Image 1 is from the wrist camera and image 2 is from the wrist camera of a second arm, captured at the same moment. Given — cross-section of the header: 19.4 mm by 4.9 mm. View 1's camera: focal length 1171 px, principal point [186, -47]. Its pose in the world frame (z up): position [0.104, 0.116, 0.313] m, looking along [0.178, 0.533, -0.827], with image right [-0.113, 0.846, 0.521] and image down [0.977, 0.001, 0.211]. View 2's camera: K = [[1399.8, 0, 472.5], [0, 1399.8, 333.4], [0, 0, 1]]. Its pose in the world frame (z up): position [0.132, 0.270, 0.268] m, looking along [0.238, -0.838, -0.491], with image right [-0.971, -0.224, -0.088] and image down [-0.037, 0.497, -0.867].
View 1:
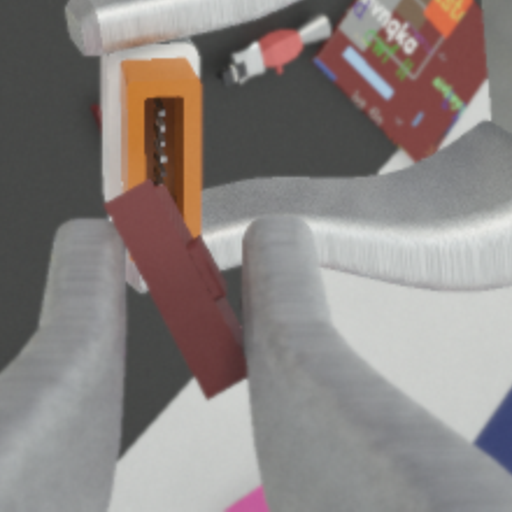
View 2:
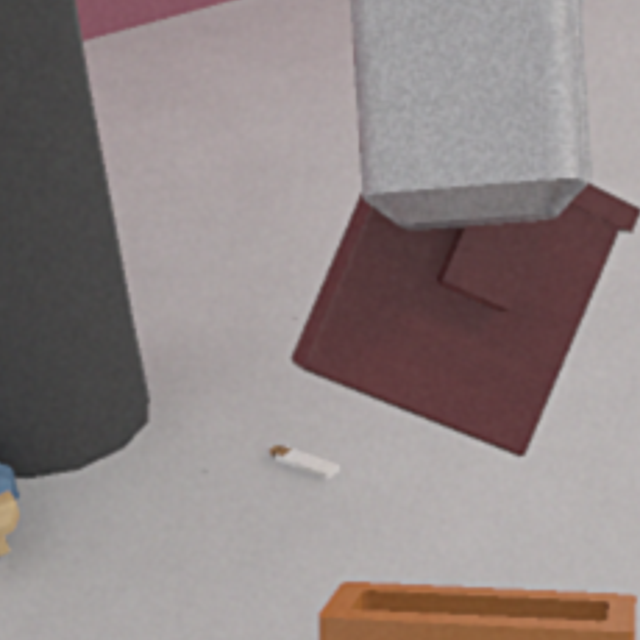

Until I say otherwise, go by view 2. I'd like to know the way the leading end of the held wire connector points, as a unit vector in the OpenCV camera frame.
[-0.39, 0.92, -0.02]
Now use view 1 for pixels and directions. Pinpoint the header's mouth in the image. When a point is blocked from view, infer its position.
[164, 171]
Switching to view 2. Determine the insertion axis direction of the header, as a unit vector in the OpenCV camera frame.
[-0.01, 0.99, 0.12]
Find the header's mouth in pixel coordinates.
[480, 605]
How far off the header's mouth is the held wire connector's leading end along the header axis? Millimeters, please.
15.0 mm
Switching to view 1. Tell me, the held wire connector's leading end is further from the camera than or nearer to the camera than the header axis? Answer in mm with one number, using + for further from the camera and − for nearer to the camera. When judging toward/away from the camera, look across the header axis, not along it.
5.5
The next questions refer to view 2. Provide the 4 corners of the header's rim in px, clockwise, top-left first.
[362, 589], [609, 601], [607, 621], [349, 609]
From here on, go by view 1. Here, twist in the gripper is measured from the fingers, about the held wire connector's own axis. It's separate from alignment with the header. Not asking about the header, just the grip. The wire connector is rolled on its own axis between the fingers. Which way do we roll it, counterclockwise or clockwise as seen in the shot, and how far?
Clockwise, 28°
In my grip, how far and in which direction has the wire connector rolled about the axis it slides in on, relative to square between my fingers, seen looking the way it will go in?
28° counterclockwise
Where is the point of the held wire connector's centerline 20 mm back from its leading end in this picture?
[178, 286]
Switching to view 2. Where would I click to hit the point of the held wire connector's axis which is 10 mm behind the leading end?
[460, 288]
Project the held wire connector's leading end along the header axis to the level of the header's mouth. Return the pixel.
[408, 604]
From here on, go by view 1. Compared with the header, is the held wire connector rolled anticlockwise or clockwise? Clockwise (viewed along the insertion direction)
anticlockwise
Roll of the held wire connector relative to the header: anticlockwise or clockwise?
anticlockwise
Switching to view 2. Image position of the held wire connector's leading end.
[408, 411]
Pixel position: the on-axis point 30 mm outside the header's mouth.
[484, 211]
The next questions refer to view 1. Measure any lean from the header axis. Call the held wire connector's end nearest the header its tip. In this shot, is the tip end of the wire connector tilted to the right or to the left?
It's tilted to the right.
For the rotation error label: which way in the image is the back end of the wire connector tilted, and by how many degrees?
Left, 4°
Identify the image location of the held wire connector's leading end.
[186, 267]
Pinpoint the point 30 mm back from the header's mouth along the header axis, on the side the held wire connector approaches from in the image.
[204, 285]
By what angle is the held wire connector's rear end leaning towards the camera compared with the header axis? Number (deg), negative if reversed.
24
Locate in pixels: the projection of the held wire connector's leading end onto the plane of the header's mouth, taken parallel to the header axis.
[169, 213]
